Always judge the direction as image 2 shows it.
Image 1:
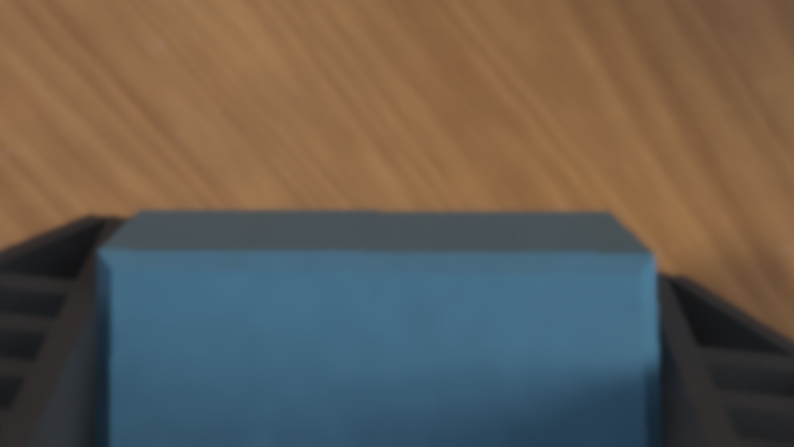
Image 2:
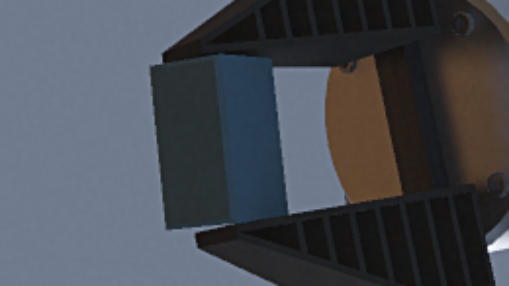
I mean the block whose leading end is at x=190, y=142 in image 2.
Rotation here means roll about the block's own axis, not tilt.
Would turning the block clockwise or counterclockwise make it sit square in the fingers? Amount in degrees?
Counterclockwise, 5.4°
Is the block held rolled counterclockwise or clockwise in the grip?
Clockwise
